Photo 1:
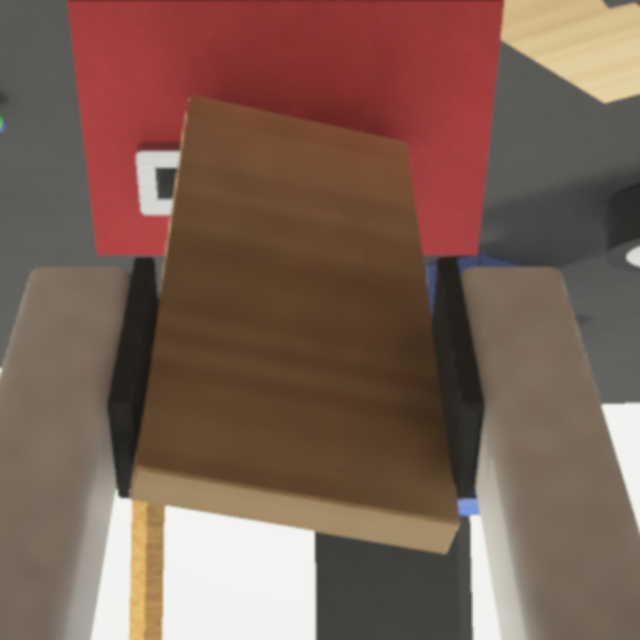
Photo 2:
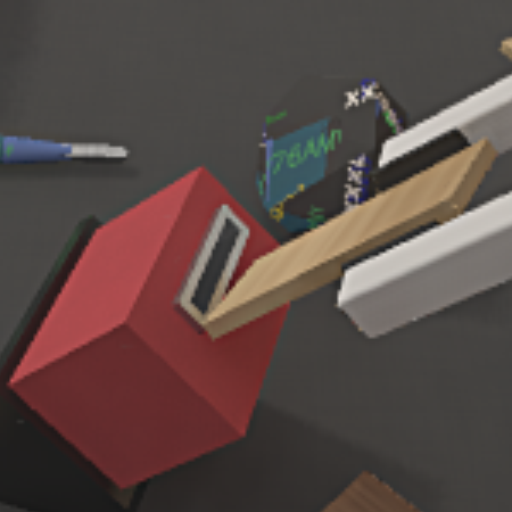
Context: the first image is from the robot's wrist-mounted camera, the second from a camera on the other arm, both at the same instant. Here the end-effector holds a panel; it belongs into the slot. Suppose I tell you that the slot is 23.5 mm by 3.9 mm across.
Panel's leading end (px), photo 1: (296, 131)
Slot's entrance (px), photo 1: (266, 183)
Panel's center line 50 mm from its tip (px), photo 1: (295, 466)
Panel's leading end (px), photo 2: (235, 298)
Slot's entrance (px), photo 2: (216, 264)
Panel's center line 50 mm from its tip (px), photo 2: (452, 186)
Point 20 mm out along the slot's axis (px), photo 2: (295, 221)
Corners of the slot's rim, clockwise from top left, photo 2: (227, 216), (241, 230), (204, 316), (189, 301)
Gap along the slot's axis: 0.1 mm
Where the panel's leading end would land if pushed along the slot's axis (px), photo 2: (234, 299)
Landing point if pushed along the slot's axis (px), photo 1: (296, 130)
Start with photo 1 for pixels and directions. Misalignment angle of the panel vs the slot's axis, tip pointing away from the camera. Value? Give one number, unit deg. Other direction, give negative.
0
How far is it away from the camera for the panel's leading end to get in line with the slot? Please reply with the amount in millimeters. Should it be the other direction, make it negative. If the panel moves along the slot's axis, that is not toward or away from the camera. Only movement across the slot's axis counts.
+6.4
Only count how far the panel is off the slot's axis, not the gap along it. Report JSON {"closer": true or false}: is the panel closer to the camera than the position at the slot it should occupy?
{"closer": true}
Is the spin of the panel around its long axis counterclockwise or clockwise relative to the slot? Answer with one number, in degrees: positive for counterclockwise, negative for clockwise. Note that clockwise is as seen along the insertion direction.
-14
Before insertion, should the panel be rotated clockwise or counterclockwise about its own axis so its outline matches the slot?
Counterclockwise
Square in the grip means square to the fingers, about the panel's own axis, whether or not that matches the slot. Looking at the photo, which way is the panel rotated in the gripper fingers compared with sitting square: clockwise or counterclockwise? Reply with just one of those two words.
clockwise
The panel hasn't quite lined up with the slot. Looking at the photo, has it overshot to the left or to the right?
It has overshot to the right.
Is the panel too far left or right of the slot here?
right
